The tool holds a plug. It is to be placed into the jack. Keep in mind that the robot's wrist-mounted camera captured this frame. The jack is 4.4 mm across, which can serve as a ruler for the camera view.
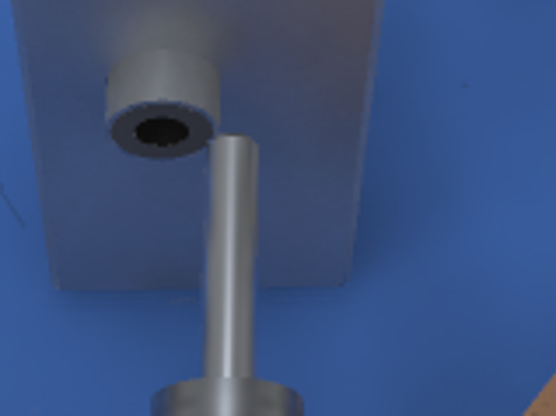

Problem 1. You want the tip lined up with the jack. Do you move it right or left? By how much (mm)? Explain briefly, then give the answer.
Tip at (232, 140), jack at (161, 131)
Gap along the axis ≈ 3.4 mm
Pushed straight in, it lands at (232, 99)
Its miss has a component of 69.8 px right
Scale that way ≈ 12.64 px/mm
Offset = 69.8 / 12.64 = 5.5 mm
Answer: 5.5 mm left
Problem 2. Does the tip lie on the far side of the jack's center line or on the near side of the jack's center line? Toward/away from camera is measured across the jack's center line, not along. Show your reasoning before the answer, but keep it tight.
Tip at (232, 140), jack at (161, 131)
Gap along the axis ≈ 3.4 mm
Pushed straight in, it lands at (232, 99)
Its miss has a component of 32.4 px to the near side
Scale that way ≈ 6.85 px/mm
Offset = 32.4 / 6.85 = 4.7 mm
Answer: Near side
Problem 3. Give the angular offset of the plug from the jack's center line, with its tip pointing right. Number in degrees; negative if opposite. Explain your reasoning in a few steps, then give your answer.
Tip at (232, 140)
10 mm back along its center line: (229, 277)
If it were straight, that would be at (233, 272)
The difference has a component of 3.1 px left
At about 14.03 px/mm, that's 3.1 / 14.03 = 0.2 mm
Its back end leans asin(0.2 / 10) = 1° that way, so its tip points right
Answer: 1
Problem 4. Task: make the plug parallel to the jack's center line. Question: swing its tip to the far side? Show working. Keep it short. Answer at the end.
Tip at (232, 140)
10 mm back along its center line: (229, 277)
If it were straight, that would be at (233, 272)
The difference has a component of 6.0 px to the far side
At about 6.66 px/mm, that's 6.0 / 6.66 = 0.9 mm
Its back end leans asin(0.9 / 10) = 5° that way, so its tip points to the near side
Answer: Yes
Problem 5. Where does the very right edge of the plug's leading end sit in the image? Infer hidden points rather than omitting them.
(250, 140)
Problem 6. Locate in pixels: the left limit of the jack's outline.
(134, 131)
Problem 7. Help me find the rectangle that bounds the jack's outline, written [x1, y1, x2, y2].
[134, 117, 189, 146]
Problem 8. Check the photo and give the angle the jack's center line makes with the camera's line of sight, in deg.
60
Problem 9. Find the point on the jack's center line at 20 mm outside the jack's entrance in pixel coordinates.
(152, 401)
